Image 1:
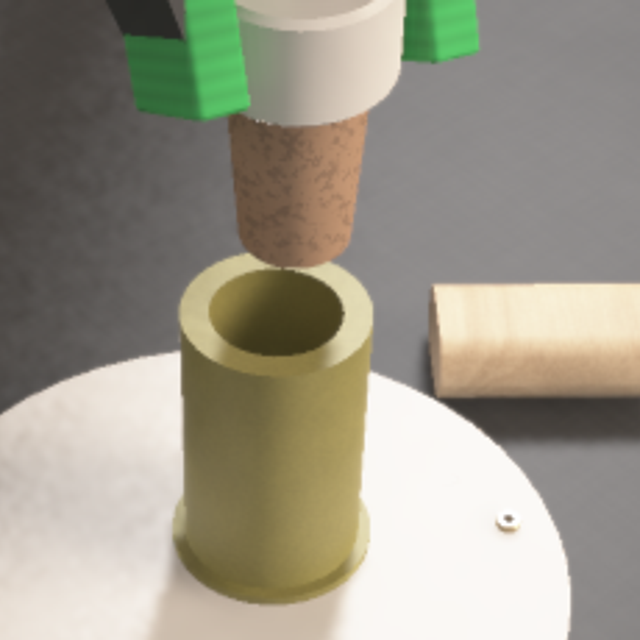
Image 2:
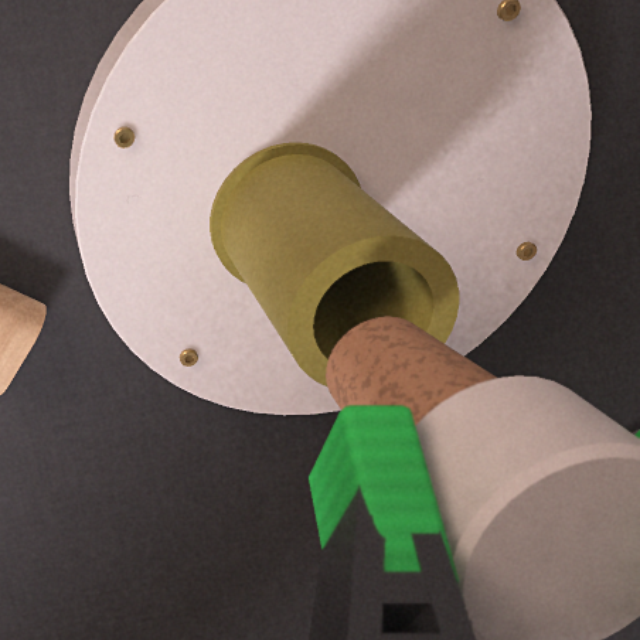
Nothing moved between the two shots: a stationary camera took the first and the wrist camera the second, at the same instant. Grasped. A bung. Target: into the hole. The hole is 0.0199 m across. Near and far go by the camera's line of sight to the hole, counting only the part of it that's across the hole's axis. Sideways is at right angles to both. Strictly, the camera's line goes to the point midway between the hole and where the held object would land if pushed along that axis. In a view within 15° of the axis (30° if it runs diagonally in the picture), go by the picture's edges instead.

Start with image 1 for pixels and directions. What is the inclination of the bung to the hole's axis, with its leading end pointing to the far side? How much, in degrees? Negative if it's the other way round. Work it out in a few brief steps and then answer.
If it were straight, the bung would be seen about 53° from end-on
It's seen about 48° from end-on
Its back end leans 53 - 48 = 5° to the near side, so its leading end points to the far side
Final answer: 5
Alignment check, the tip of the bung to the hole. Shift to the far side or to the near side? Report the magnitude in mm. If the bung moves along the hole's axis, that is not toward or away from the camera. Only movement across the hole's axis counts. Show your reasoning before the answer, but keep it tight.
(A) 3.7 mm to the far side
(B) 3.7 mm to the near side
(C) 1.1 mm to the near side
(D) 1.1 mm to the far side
Image 1: leading end at (294, 229), hole at (276, 311)
Image 2: leading end at (377, 366), hole at (373, 317)
Let g be the gap along the axis, d the offset away from image 1's camera, and s the offset to the right in image 1
s ≈ 2.3 mm
In image 1 it looks 11.6 mm out along the axis: 0.77 g + 0.64 d = 11.6
In image 2 it looks -4.2 mm across the axis (right is positive): -0.97 d - 0.25 s = -4.2
Solving: g = 12.0 mm, d = 3.7 mm
Final answer: B
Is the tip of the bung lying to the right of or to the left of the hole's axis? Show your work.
Leading end at (294, 229), hole at (276, 311)
Gap along the axis ≈ 12.0 mm
Pushed straight in, it lands at (292, 295)
Its miss has a component of 15.8 px right
Scale that way ≈ 6.81 px/mm
Offset = 15.8 / 6.81 = 2.3 mm
Final answer: Right
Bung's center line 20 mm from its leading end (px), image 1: (297, 116)
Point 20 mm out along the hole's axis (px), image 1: (279, 199)
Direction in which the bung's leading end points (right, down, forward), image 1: [-0.01, 0.59, 0.81]
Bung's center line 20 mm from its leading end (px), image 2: (449, 435)
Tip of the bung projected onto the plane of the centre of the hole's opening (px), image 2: (347, 329)
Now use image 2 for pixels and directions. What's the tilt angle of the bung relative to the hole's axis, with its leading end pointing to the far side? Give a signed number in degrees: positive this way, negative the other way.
1
